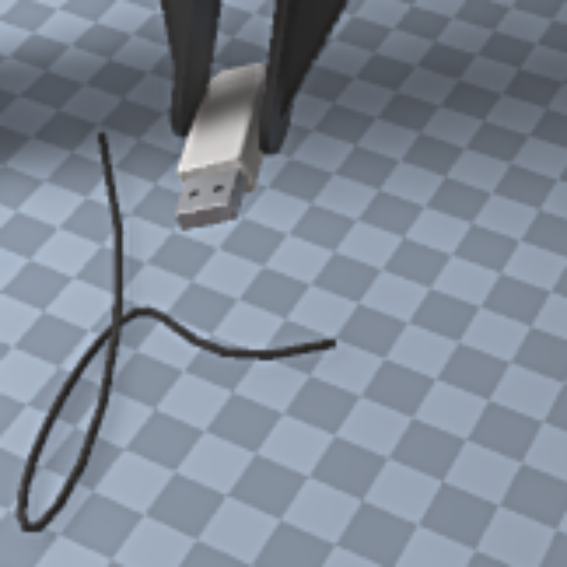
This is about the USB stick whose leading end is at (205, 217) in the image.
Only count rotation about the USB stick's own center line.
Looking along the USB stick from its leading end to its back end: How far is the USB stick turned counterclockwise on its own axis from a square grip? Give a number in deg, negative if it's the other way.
22
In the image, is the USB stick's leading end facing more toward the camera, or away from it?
Toward
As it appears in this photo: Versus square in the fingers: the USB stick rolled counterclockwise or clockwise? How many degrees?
Counterclockwise, 22°
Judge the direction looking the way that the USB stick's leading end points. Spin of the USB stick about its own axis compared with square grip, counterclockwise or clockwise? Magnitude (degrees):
Clockwise, 22°
